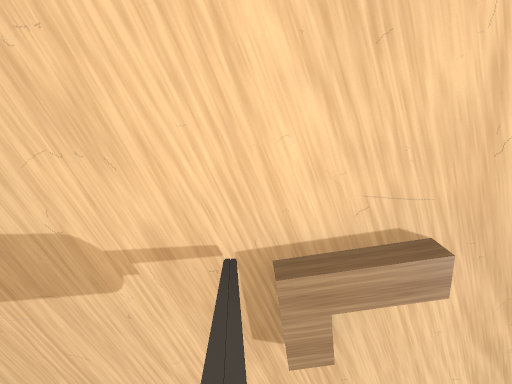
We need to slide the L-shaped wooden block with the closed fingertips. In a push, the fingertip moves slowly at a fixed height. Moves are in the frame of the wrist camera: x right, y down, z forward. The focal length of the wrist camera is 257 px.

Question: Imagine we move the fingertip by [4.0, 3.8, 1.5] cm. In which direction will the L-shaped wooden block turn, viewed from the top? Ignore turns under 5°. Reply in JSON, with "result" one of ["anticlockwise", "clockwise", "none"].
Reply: {"result": "anticlockwise"}
